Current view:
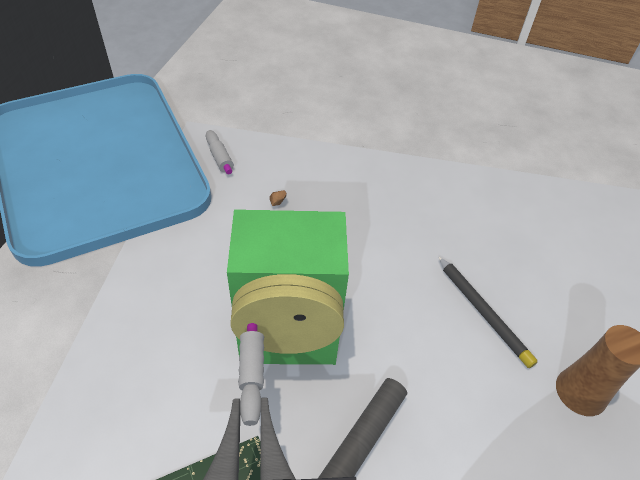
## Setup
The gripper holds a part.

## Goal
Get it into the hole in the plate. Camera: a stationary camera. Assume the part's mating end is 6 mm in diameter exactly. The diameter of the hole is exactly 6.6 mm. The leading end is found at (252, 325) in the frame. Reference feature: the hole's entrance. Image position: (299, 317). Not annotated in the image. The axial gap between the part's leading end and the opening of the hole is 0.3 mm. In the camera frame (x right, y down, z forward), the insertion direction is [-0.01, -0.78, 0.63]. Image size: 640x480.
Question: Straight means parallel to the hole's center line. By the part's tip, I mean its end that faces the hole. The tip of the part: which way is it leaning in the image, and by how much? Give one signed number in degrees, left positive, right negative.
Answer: 2.7°
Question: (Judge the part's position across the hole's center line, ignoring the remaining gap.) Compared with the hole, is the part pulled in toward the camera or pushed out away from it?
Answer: Pushed out
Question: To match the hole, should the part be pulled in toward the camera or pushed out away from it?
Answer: Pulled in
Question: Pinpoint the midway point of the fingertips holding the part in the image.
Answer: (250, 400)
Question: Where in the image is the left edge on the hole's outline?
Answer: (294, 317)
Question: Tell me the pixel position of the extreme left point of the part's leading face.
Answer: (247, 325)
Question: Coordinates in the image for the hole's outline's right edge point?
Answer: (305, 317)
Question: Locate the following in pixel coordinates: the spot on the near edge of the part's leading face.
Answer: (252, 322)
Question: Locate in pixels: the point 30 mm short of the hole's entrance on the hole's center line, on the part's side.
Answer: (299, 366)
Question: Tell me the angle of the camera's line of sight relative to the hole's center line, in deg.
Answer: 58.9
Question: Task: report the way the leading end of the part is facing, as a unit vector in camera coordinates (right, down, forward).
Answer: [-0.06, -0.78, 0.63]
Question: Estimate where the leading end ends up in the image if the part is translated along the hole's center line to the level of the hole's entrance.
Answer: (252, 325)
